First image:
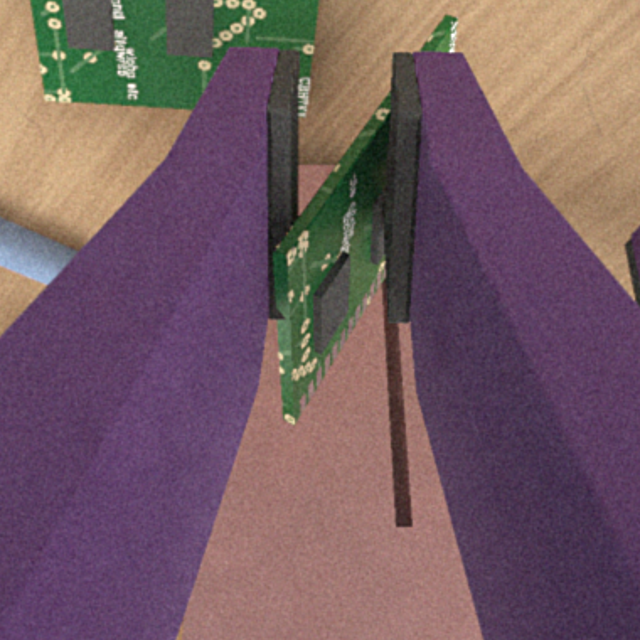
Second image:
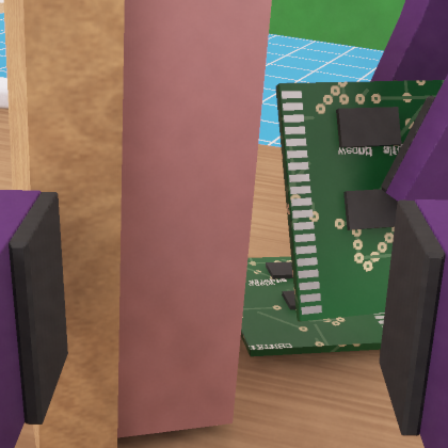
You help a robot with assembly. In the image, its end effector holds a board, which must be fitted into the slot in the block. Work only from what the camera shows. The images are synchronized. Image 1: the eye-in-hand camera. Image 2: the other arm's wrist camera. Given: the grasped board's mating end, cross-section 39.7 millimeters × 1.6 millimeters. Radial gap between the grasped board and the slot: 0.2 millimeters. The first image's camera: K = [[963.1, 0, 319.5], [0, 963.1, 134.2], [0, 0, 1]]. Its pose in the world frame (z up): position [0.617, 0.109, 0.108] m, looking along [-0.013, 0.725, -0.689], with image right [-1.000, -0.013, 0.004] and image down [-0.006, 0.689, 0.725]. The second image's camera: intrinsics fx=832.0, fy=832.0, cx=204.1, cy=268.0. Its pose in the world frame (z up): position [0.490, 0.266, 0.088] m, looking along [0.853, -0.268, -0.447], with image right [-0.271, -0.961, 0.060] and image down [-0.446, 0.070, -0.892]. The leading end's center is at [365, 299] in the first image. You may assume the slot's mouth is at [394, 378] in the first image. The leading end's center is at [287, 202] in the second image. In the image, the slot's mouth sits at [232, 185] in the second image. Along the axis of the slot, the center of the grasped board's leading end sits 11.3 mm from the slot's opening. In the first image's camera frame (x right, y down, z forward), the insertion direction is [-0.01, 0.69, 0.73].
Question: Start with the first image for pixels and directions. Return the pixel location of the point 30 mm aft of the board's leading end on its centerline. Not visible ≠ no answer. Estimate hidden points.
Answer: [374, 142]

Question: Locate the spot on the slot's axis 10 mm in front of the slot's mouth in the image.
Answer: [400, 338]

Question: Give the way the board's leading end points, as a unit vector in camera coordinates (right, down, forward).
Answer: [0.00, 0.69, 0.73]

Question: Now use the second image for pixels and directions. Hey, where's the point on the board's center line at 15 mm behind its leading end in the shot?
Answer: [368, 197]

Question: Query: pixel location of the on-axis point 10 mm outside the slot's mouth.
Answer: [292, 183]

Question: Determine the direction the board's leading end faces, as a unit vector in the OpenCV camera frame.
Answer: [-0.96, 0.08, -0.28]

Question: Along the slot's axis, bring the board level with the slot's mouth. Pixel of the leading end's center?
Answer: [222, 205]

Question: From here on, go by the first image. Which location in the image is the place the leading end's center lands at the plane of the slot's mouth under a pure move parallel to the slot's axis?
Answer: [361, 344]

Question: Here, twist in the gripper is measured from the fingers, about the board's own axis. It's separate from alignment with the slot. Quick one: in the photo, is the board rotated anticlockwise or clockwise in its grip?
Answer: It's rotated clockwise in its grip.

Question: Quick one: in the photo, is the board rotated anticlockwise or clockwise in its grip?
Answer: It's rotated clockwise in its grip.

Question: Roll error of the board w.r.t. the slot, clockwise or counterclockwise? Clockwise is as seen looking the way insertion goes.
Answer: Clockwise

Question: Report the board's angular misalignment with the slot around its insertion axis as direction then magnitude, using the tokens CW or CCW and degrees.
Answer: CW 29.2

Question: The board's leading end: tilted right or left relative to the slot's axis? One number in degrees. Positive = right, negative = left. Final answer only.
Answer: 0.8

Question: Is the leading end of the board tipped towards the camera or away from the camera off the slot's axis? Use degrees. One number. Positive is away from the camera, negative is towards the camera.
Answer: 0.3

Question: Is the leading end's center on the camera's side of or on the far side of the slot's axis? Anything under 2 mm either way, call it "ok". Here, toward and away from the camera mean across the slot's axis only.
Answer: Far side
